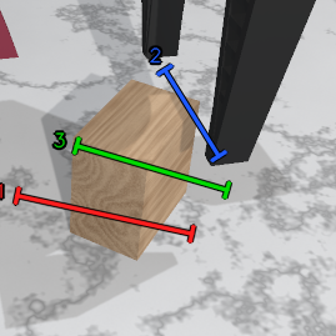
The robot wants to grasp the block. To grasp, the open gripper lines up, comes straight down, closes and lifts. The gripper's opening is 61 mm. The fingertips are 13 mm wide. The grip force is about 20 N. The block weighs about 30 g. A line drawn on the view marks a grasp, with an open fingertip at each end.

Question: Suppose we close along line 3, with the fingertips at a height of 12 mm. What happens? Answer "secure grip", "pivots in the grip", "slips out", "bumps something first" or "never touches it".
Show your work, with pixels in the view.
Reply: Open fingertips: (76, 145) and (227, 190)
Way in: clear.
The fingers overlap it by 31 mm from their tips.
Width at the pads: 28 mm
Once gripped, the pads press on it about 5° from head-on.
Weight: about 30 g
Center of mass: (134, 167), 15 mm horizontally from the middle of where it's gripped
The pads can hold that.
Answer: secure grip
